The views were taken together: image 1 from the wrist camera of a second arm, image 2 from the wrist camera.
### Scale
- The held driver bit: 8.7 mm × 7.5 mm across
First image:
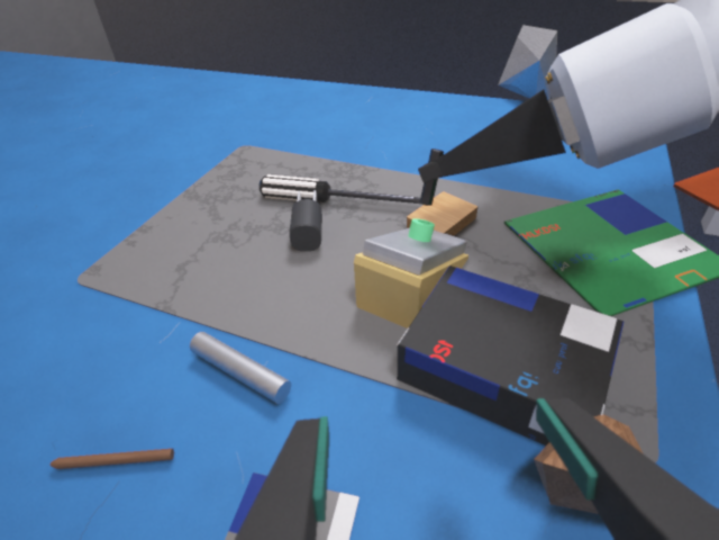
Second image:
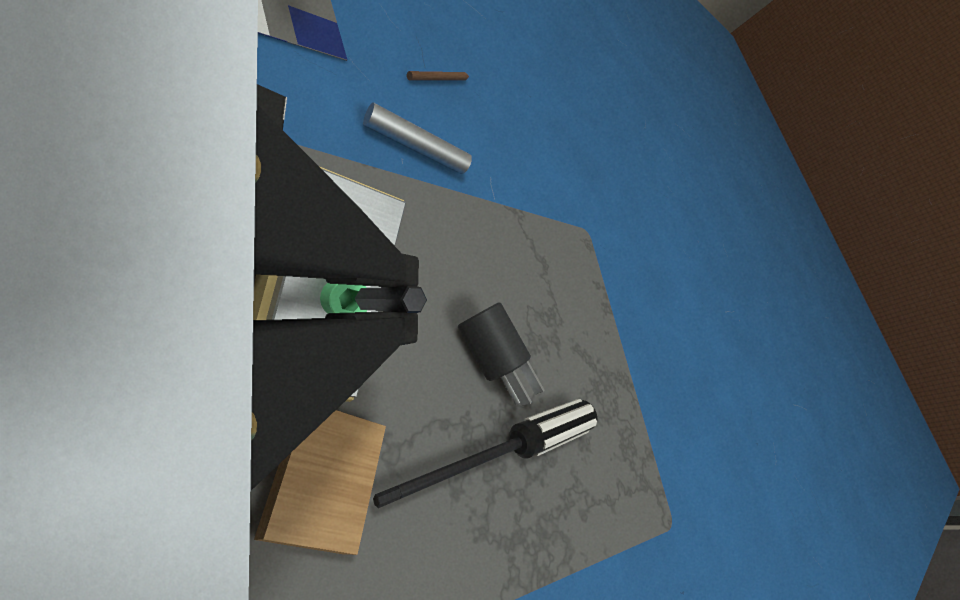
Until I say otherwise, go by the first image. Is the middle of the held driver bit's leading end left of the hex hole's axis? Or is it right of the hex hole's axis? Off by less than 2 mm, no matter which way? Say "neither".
neither
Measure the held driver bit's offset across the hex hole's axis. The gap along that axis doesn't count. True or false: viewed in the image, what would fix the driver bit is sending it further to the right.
True
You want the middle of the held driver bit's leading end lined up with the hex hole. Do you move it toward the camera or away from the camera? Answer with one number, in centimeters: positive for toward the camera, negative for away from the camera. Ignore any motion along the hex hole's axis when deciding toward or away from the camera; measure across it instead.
-0.1
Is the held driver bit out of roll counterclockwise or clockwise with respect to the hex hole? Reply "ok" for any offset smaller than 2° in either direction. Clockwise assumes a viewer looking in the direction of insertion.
counterclockwise
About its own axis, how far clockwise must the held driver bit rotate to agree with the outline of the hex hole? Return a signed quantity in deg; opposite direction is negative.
12.5
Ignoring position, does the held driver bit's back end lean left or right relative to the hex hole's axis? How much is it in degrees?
1.5° left
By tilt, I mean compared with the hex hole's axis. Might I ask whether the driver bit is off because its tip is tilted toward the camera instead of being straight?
No
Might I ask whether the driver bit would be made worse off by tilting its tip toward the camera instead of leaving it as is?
No
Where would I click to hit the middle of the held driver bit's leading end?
(425, 204)
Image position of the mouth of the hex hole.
(423, 221)
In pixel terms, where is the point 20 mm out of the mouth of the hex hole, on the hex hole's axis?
(430, 192)
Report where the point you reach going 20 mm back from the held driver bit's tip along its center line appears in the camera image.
(432, 174)
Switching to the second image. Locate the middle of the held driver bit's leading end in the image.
(366, 298)
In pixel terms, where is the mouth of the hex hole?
(350, 300)
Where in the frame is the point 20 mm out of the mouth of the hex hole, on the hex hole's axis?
(371, 304)
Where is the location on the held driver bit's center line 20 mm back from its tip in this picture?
(391, 299)
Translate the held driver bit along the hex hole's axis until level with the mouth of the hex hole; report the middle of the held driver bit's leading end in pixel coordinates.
(354, 296)
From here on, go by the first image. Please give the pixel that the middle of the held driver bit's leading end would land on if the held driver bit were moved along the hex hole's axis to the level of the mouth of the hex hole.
(421, 221)
